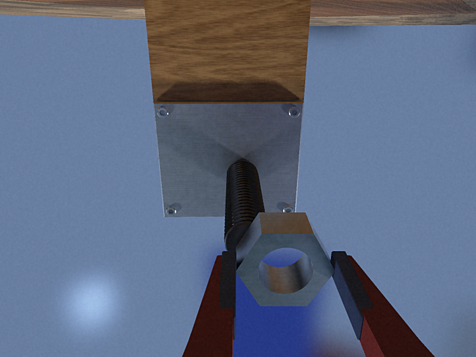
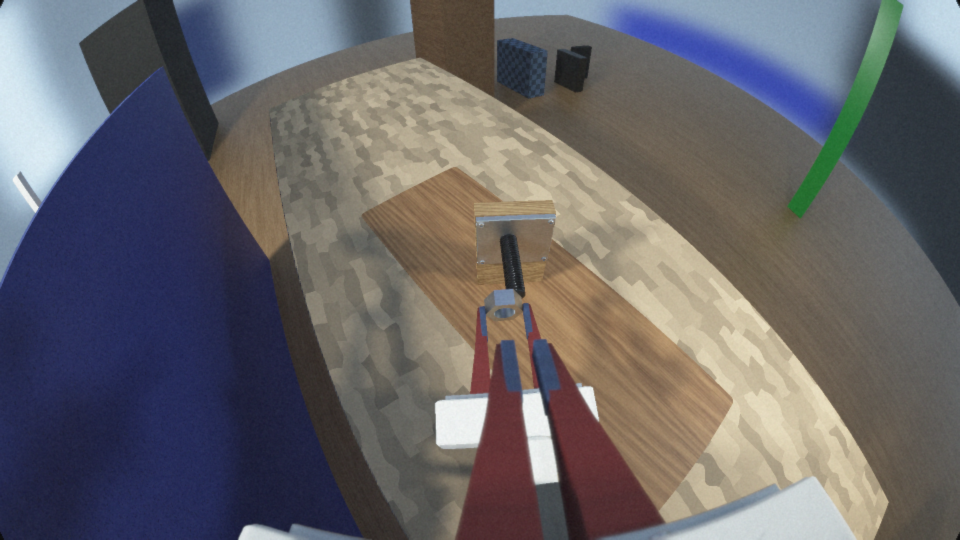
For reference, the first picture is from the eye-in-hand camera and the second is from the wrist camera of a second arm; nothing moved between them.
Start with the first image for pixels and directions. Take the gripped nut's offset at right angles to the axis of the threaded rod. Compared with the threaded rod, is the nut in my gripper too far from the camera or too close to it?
It's too far from the camera.

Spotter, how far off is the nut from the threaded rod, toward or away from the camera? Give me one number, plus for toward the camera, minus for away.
-2.6 mm

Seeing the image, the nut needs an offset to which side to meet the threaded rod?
The left

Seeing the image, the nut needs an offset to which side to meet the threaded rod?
The left

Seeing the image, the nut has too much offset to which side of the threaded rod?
The right
